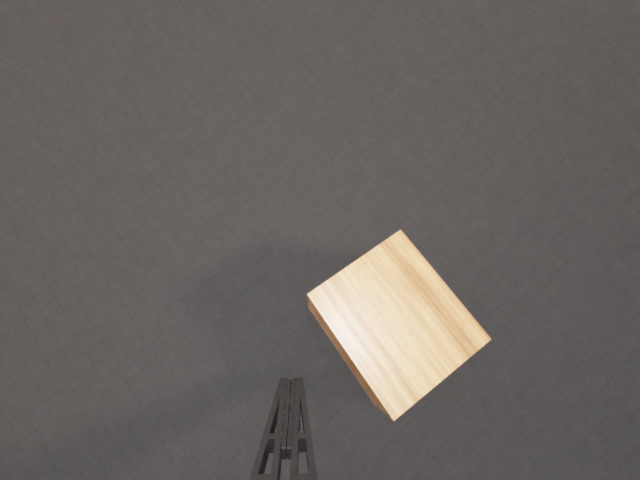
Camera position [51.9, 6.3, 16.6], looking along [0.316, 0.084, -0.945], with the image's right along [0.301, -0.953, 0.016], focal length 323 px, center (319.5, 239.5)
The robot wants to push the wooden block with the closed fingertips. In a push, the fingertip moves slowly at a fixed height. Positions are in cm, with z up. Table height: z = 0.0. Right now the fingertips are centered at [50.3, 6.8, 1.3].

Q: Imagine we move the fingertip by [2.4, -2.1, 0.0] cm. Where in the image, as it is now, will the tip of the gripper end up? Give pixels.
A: [352, 341]

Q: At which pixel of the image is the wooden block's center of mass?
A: [386, 321]

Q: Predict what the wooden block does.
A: It slides along with almost no turn.
